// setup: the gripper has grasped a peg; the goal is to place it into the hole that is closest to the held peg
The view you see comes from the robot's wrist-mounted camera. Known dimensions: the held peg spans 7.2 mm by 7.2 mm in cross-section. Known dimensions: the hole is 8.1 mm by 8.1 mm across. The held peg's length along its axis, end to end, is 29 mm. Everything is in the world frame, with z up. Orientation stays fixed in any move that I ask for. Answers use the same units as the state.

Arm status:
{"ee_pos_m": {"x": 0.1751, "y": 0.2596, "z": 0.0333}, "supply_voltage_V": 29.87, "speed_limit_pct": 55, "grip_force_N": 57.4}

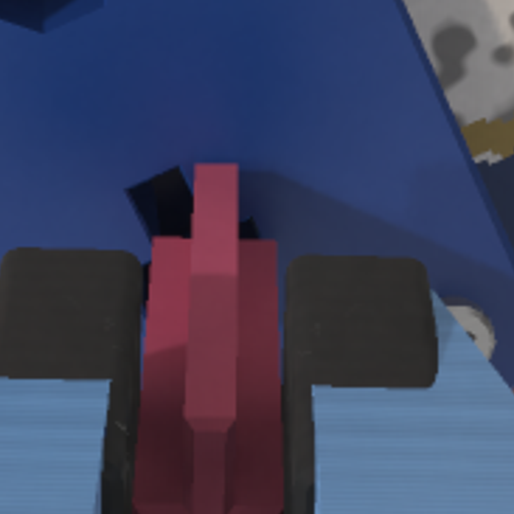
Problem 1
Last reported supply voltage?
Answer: 29.87 V

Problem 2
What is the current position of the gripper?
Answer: {"x": 0.1751, "y": 0.2596, "z": 0.0333}
